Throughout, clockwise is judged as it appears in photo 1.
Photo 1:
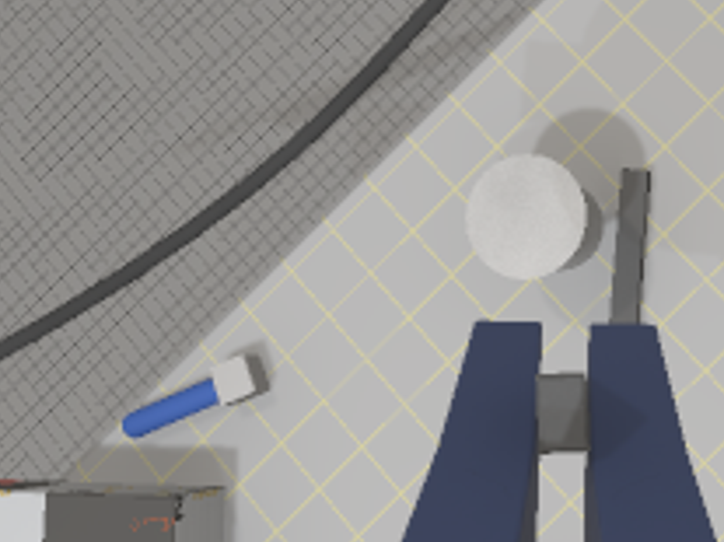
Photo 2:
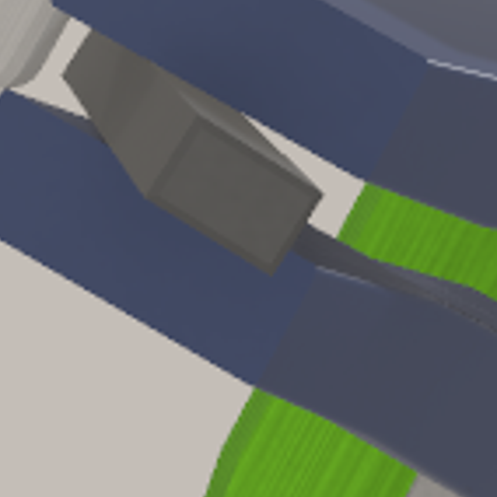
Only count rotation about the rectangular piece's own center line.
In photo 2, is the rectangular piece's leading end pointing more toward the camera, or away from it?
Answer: Toward
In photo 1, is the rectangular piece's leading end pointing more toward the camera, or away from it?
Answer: Away
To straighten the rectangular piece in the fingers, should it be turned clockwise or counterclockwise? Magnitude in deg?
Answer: 4.2 degrees clockwise
